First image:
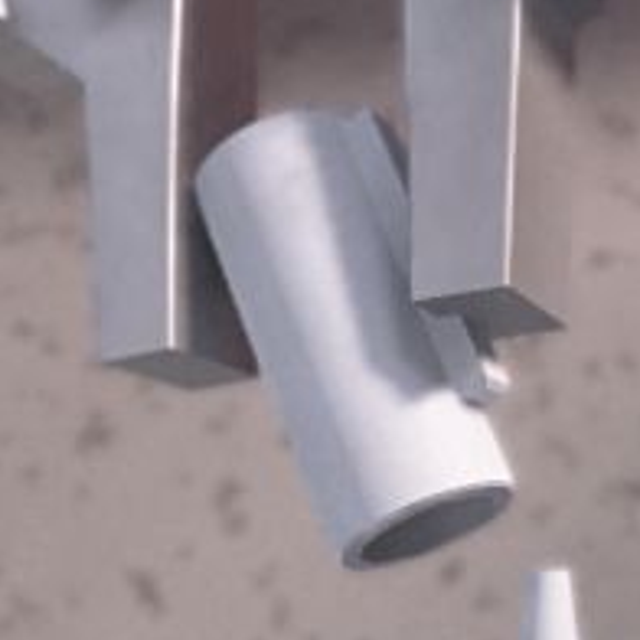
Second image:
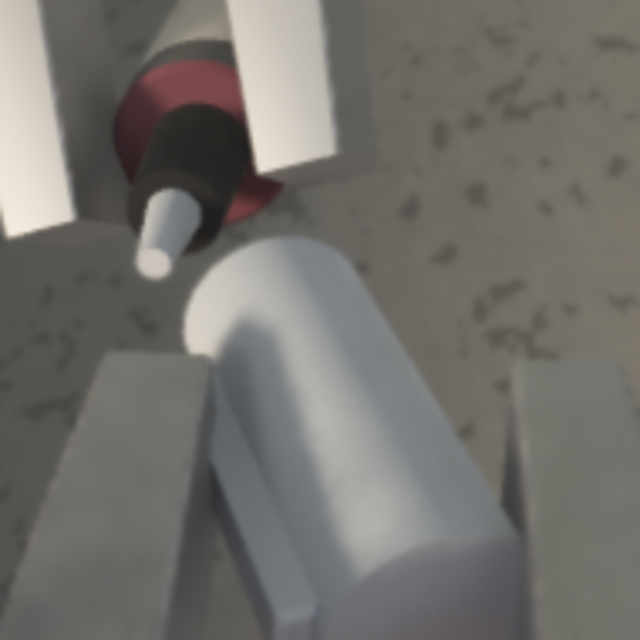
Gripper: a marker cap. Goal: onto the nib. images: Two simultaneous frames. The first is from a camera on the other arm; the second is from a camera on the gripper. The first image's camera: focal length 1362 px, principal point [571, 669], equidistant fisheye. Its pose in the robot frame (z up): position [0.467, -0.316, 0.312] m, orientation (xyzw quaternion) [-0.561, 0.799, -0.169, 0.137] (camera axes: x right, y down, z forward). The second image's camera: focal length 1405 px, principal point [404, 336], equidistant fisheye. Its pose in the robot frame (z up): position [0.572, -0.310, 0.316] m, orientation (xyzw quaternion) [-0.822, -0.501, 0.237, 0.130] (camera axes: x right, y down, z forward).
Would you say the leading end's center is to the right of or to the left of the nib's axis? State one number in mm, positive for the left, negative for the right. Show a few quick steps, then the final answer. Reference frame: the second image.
Leading end at [272, 313], nib at [153, 263]
Gap along the axis ≈ 2.9 mm
Pushed straight on, it lands at [278, 291]
Its miss has a component of 127.4 px to the right
Scale that way ≈ 13.7 px/mm
Offset = 127.4 / 13.7 = 9.3 mm
Answer: -9.3
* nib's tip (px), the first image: [549, 569]
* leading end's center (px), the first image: [428, 530]
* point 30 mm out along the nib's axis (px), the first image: [549, 120]
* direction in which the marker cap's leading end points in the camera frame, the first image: [0.39, 0.91, -0.13]
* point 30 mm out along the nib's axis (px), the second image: [42, 547]
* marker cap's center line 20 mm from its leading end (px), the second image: [367, 497]
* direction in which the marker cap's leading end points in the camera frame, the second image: [-0.36, -0.57, 0.74]
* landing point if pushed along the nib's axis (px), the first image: [428, 572]
